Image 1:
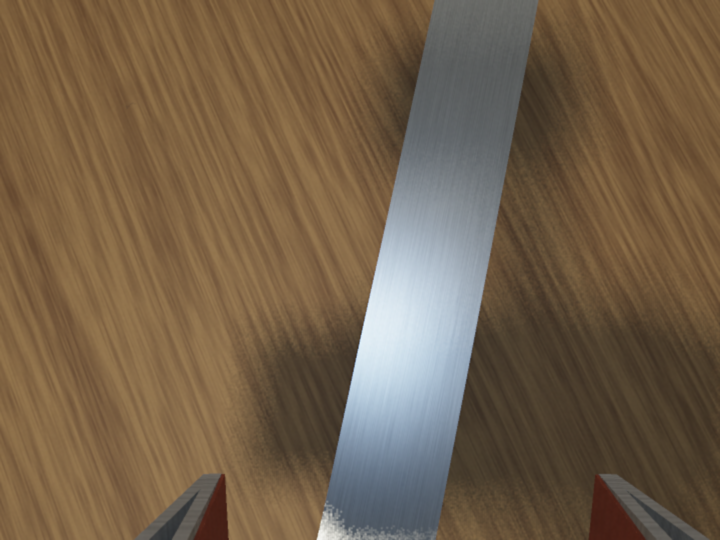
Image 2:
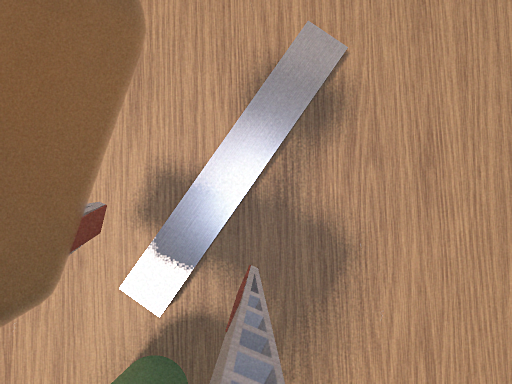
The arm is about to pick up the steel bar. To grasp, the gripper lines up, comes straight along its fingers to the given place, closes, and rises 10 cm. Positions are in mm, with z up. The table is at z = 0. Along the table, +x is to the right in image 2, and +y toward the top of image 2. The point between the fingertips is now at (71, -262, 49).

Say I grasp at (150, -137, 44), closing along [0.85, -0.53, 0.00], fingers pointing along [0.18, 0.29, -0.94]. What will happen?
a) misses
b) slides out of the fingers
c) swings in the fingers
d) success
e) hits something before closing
a
